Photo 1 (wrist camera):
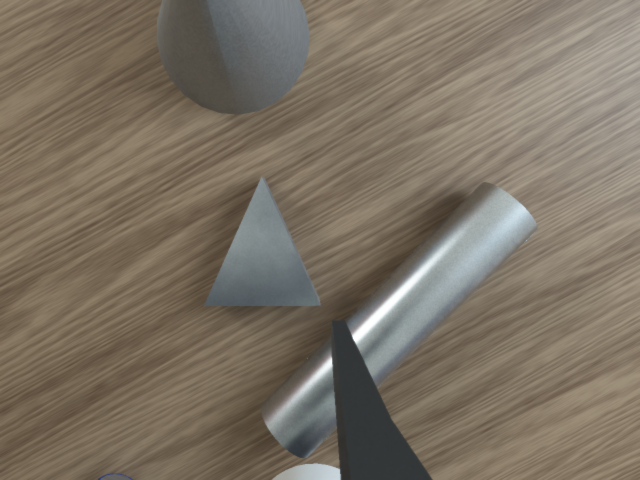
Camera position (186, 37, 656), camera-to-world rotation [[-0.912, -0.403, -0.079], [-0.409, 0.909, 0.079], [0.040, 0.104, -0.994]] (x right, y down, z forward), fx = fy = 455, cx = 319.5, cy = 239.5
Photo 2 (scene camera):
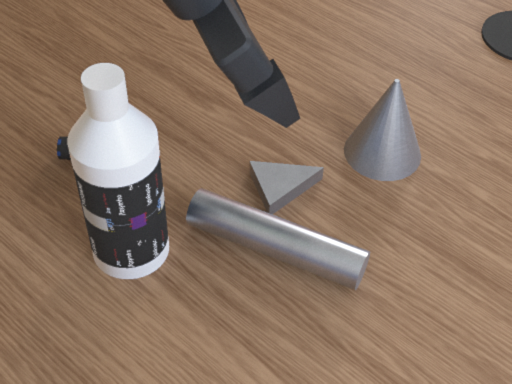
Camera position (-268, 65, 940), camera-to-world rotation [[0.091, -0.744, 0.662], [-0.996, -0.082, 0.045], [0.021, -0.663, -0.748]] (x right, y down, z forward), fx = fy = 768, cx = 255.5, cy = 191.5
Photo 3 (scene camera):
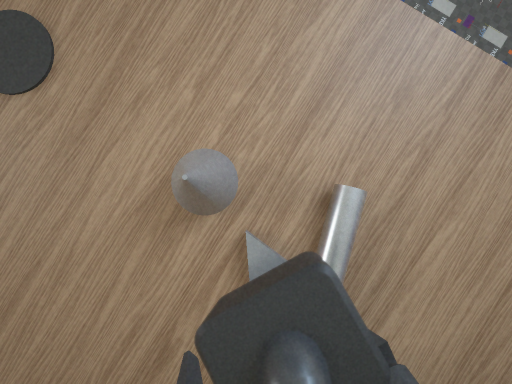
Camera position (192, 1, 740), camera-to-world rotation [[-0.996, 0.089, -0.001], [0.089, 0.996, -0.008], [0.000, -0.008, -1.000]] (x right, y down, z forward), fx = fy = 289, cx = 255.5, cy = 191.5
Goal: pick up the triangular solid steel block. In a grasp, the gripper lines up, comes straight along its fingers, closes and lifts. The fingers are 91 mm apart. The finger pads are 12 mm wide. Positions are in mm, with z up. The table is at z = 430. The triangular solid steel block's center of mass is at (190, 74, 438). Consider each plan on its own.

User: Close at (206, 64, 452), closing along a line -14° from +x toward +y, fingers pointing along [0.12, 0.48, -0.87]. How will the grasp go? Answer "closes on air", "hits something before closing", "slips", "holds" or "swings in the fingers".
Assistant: closes on air

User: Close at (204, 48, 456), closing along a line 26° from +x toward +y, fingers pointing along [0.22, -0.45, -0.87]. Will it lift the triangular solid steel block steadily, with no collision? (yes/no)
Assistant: no
